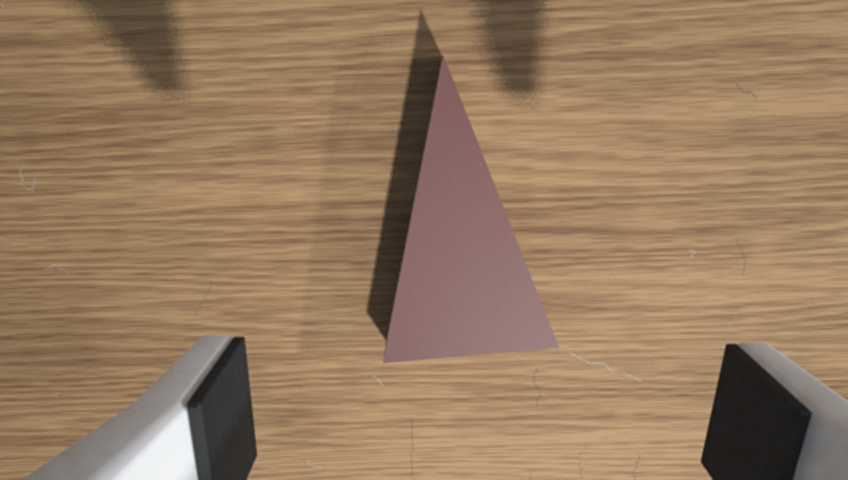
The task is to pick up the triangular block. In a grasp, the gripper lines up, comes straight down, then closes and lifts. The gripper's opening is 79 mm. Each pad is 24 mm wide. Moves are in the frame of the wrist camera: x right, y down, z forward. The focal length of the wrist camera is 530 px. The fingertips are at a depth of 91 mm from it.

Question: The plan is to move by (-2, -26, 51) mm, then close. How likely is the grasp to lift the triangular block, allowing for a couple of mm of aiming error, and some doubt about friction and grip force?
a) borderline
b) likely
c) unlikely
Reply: a

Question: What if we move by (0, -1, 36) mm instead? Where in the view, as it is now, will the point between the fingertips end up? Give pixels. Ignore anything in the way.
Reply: (465, 349)

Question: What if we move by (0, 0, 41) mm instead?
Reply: (463, 350)

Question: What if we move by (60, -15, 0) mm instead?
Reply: (832, 314)

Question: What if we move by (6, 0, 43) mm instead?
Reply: (487, 349)
